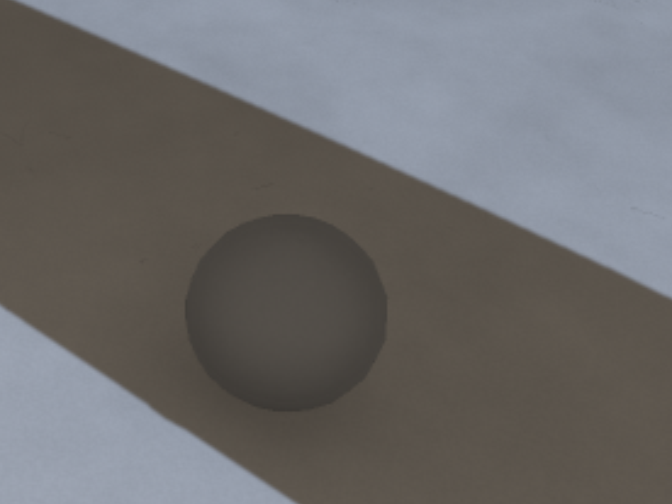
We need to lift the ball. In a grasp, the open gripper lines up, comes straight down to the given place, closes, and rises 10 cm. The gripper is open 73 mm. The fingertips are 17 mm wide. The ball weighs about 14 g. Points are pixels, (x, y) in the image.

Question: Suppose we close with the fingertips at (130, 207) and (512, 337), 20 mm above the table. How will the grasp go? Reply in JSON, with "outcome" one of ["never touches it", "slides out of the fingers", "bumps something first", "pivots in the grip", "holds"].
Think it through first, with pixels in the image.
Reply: Way in: clear.
The fingers overlap it by 15 mm from their tips.
Width at the pads: 33 mm
Once gripped, the pads press on it about 15° from head-on.
Weight: about 14 g
Center of mass: (284, 312), 10 mm horizontally from the middle of where it's gripped
The pads can hold that.
Answer: {"outcome": "holds"}
